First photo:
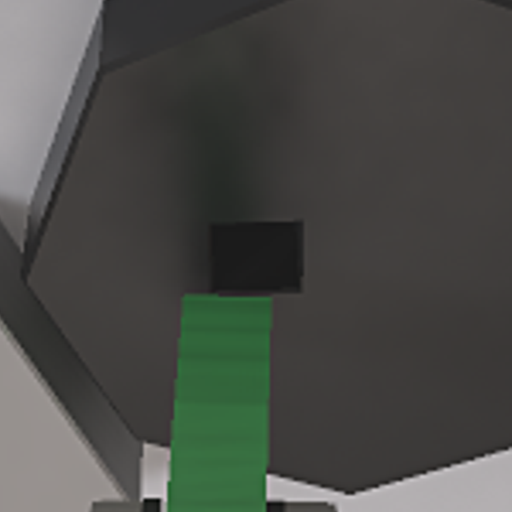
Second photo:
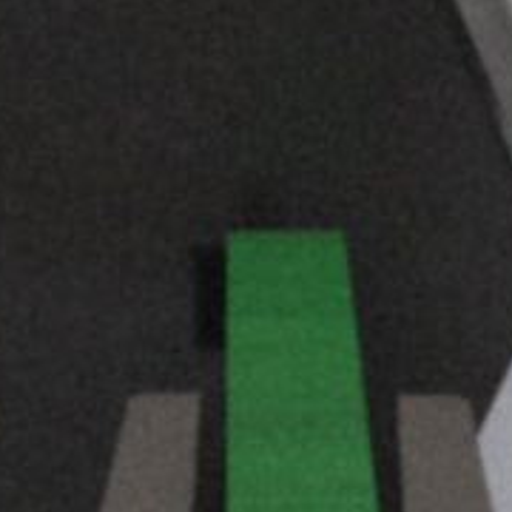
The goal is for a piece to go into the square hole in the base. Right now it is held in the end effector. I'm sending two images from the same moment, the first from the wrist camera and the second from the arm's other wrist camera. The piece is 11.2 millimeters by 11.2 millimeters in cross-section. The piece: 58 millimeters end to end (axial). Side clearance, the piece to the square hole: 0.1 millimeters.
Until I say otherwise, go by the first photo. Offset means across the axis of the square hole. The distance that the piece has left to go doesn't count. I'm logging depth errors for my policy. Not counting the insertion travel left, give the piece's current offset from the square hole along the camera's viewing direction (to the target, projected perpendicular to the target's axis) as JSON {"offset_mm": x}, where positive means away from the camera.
{"offset_mm": 5.0}
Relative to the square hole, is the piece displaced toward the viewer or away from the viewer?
Away from the viewer
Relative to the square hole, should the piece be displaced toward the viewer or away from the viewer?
Toward the viewer
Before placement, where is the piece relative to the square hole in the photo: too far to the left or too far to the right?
It's too far to the left.
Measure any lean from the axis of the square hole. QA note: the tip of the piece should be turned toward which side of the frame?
Left
